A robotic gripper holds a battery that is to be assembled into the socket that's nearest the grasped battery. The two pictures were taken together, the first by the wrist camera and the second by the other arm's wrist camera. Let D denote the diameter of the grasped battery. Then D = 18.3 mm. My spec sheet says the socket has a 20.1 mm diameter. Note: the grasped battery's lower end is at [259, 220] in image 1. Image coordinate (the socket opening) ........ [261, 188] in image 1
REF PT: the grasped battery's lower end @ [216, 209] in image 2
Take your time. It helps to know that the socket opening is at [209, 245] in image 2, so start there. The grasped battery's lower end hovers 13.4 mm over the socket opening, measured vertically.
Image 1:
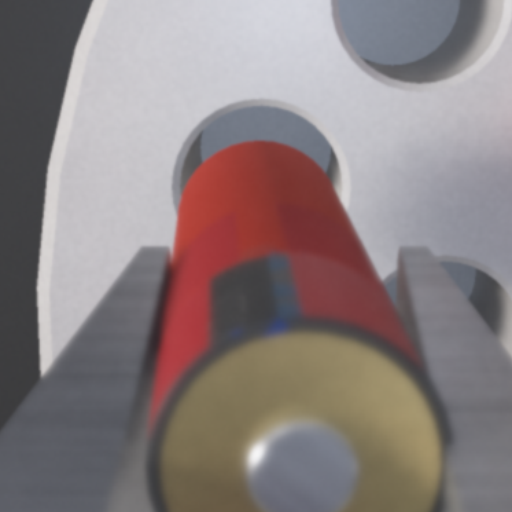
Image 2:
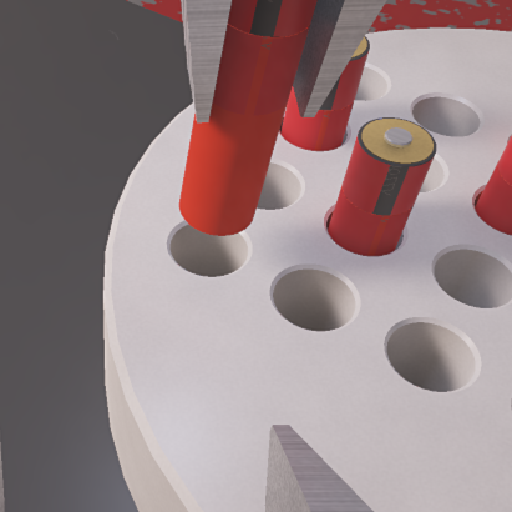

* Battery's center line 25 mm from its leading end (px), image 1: [269, 281]
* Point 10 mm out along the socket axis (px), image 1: [259, 202]
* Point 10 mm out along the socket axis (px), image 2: [213, 216]
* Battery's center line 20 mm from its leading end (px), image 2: [232, 141]
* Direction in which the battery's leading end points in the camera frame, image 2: [-0.08, 0.56, 0.82]
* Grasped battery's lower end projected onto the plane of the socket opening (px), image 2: [210, 249]
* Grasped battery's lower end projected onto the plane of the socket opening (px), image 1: [261, 199]
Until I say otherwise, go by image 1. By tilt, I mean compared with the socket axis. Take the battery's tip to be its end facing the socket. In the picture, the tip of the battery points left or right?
left
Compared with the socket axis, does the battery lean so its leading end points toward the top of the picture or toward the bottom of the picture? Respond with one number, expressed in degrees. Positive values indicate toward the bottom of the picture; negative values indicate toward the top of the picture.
-2.0
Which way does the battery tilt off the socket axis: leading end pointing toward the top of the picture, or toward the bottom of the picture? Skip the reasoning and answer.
Up
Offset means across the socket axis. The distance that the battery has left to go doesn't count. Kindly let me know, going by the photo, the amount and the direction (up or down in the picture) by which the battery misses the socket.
Down, 1 mm
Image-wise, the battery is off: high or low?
Low
